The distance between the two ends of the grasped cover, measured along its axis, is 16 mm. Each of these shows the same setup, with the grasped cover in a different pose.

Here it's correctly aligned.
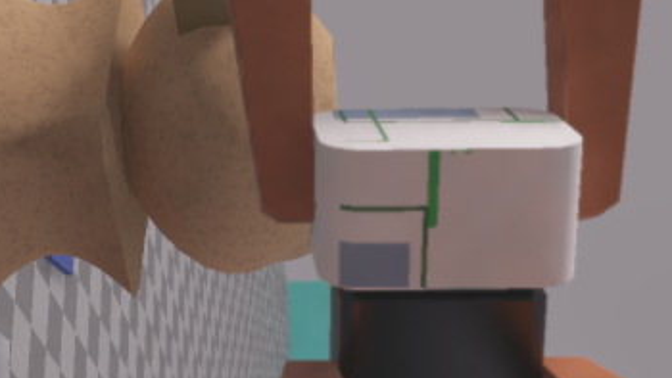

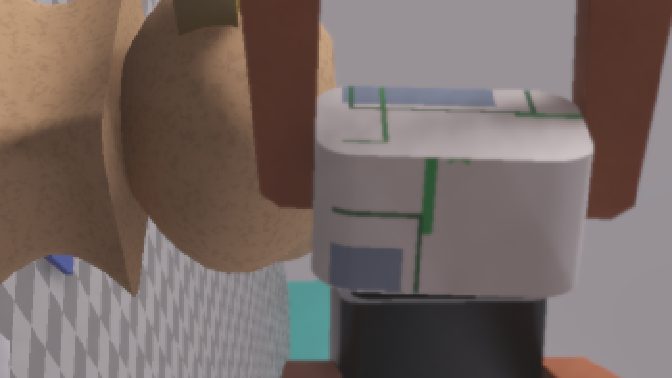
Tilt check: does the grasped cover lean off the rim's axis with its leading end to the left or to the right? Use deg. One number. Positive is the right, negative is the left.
-2

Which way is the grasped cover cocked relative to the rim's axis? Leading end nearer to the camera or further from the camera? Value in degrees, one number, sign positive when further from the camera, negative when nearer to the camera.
9

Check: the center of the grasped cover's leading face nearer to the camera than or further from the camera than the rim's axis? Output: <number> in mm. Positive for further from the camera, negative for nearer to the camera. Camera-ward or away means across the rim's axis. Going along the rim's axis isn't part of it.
-4.6

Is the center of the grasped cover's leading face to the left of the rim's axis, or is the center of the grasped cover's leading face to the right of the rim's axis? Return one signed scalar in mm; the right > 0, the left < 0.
0.3

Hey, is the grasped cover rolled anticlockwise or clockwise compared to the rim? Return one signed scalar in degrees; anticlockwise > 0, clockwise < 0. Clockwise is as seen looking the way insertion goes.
-6
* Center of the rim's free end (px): [435, 279]
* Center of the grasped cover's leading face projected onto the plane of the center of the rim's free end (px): [437, 293]
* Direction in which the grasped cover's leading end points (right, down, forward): [0.01, 0.90, 0.43]
